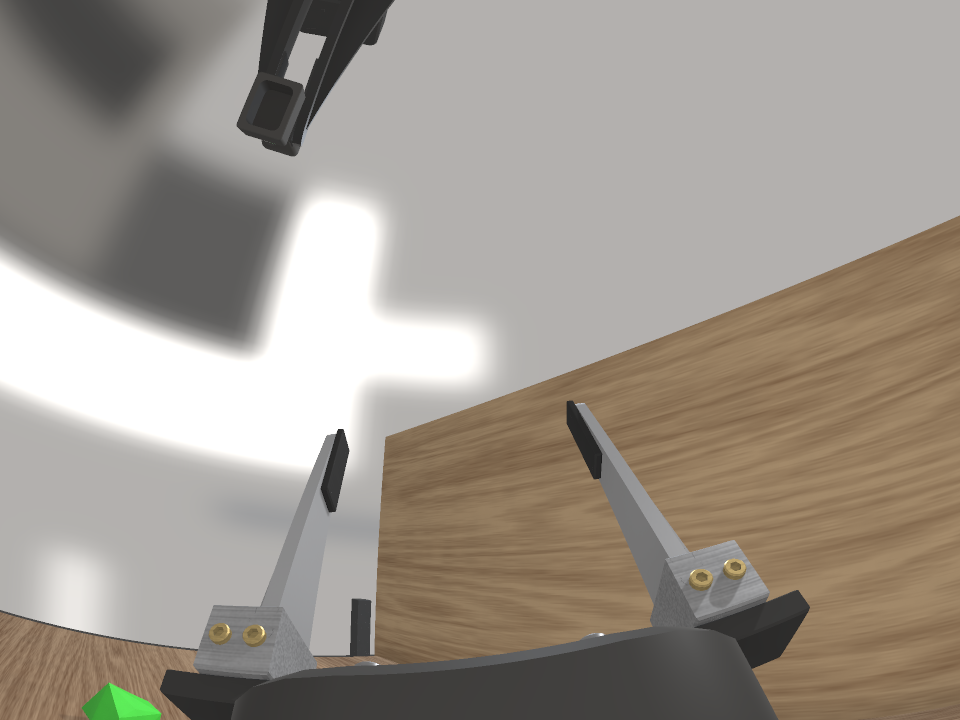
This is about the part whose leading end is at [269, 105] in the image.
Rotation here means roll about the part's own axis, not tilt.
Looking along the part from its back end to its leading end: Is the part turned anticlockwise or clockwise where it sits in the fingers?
Anticlockwise
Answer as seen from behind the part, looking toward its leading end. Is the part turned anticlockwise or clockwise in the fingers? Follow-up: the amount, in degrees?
5° anticlockwise
